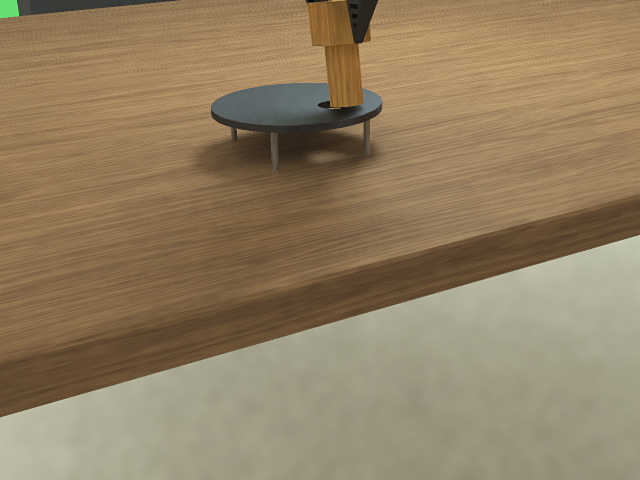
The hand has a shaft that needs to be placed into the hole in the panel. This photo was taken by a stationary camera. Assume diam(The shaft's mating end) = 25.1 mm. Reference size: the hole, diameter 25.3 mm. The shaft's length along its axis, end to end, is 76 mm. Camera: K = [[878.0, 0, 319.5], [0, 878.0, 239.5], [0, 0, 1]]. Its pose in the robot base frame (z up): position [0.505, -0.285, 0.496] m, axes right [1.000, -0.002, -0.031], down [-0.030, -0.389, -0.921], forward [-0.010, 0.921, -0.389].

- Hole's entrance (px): (334, 104)
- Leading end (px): (346, 104)
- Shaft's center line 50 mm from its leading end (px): (340, 36)
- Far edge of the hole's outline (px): (334, 100)
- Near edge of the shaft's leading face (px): (346, 106)
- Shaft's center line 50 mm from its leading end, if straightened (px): (345, 36)
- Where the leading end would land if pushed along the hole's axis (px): (346, 107)
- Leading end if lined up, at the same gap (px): (334, 101)
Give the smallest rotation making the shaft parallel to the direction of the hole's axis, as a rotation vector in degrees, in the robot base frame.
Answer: [6, 4, 0]
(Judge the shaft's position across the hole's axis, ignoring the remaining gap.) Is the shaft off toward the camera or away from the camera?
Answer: toward the camera
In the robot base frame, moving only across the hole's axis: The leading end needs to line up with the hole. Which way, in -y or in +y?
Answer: +y
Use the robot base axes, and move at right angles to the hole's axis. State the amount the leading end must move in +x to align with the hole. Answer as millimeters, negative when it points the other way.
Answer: -9.4
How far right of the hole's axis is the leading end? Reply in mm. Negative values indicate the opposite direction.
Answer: 9.6
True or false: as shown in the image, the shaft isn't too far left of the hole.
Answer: True
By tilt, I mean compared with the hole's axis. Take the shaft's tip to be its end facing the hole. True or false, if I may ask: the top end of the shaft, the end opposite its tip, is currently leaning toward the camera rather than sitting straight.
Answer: False
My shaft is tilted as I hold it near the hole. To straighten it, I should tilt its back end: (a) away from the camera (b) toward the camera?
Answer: b
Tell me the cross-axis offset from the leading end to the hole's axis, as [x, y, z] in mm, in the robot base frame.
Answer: [-9.4, 11.5, 0.0]
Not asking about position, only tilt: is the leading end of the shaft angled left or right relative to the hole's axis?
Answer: Right
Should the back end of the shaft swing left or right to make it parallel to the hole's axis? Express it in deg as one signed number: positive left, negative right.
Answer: -4
